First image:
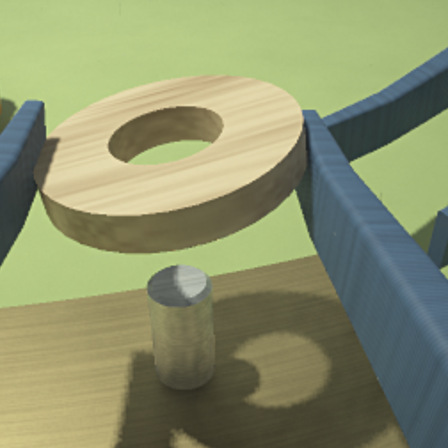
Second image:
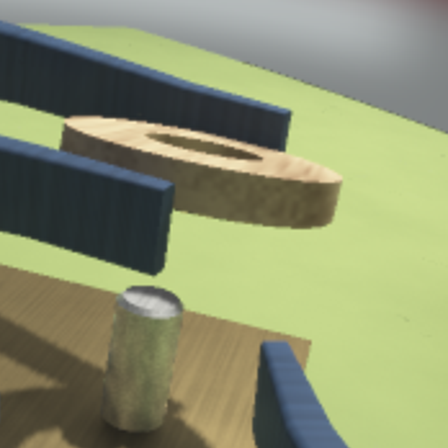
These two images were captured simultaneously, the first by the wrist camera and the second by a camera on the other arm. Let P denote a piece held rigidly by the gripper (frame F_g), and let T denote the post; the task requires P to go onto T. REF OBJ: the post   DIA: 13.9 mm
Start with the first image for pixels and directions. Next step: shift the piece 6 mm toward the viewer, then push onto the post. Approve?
No. Swing the piece's rear end 8° to the right, pivoting on its leading end. Then make that move, and slide it straight on.
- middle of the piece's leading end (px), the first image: (173, 169)
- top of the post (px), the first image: (179, 281)
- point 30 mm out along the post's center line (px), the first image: (170, 160)
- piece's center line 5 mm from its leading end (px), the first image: (168, 148)
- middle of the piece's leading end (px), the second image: (195, 189)
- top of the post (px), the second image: (151, 297)
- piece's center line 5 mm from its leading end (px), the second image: (200, 163)
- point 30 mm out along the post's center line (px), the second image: (173, 154)
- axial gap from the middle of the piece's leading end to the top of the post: 25 mm
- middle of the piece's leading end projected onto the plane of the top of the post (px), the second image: (175, 306)
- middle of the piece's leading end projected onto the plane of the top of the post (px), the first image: (180, 265)
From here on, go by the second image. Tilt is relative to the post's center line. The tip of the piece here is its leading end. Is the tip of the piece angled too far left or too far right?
Too far left
